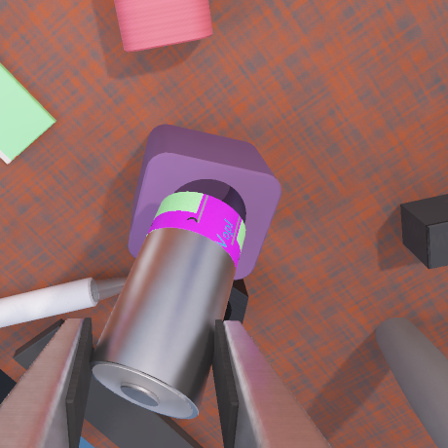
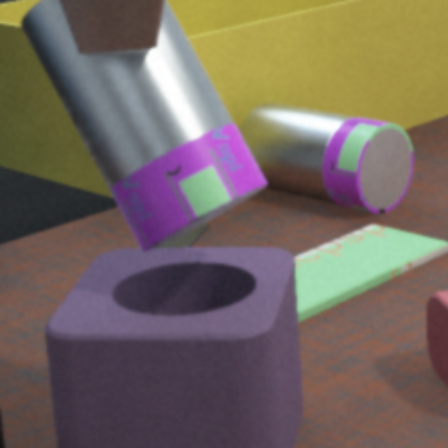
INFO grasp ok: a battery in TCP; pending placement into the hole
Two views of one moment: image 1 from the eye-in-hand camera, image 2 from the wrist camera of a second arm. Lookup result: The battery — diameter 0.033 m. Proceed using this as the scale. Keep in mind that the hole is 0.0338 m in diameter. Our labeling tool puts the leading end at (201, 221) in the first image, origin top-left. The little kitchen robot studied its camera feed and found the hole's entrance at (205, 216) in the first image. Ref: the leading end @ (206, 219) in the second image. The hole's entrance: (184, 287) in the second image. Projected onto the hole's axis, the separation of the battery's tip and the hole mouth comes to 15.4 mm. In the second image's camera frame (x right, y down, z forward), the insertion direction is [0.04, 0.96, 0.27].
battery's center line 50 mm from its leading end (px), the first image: (154, 353)
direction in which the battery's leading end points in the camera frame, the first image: [0.35, -0.67, 0.66]
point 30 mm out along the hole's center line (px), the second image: (175, 165)
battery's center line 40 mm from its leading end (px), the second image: (125, 70)
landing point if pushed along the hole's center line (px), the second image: (210, 280)
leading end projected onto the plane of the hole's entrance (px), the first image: (197, 203)

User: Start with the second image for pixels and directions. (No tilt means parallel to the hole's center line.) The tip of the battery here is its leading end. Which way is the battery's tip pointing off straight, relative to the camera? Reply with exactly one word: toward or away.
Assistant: toward

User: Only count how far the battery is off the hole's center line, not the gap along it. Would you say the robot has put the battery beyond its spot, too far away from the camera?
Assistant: Yes

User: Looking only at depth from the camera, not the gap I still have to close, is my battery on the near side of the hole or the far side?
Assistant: It's on the far side.
